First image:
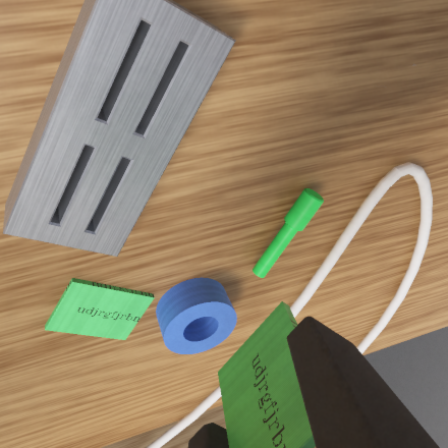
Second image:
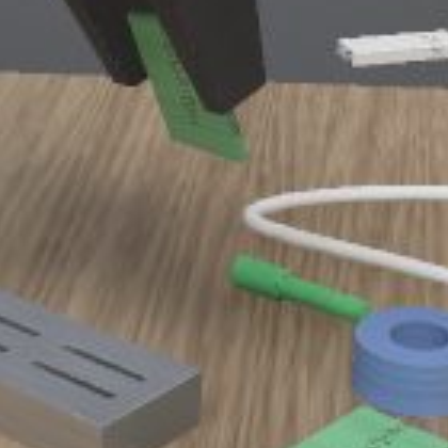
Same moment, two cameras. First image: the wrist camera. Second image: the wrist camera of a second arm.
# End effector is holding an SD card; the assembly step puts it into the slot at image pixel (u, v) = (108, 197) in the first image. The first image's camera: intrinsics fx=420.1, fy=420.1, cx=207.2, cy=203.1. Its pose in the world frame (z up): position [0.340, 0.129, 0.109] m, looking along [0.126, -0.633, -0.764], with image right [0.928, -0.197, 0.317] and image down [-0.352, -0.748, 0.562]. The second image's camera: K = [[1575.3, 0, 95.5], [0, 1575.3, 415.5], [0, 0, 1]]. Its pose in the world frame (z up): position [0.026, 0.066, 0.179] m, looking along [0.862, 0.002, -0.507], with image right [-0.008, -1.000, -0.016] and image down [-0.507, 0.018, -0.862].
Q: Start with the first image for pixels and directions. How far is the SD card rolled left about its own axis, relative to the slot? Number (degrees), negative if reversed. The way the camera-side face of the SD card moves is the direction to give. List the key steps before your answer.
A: Across its leading end, its midline runs from [220, 373] to [285, 302]
Matched to the slot, that would run from [227, 376] to [278, 299]
So it's rolled about 10° right
So: -10
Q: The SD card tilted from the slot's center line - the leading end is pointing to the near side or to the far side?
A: far side
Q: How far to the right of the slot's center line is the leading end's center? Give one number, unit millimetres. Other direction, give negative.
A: 20.6
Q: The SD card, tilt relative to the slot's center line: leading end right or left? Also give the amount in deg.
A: right, 9°
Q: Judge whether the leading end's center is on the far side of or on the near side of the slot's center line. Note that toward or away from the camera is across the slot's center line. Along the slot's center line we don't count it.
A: far side
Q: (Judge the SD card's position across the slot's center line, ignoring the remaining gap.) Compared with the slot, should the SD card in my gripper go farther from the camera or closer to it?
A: It should go closer to the camera.
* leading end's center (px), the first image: [252, 339]
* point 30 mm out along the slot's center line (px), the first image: [127, 275]
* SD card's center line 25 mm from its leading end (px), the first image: [278, 429]
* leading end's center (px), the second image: [209, 149]
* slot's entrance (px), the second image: [102, 360]
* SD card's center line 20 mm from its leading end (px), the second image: [182, 70]
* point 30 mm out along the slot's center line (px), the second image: [100, 234]
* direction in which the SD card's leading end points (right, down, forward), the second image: [0.32, 0.72, 0.61]
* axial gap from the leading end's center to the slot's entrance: 40.5 mm
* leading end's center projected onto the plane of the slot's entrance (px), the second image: [206, 315]
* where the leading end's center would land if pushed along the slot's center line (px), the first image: [200, 232]
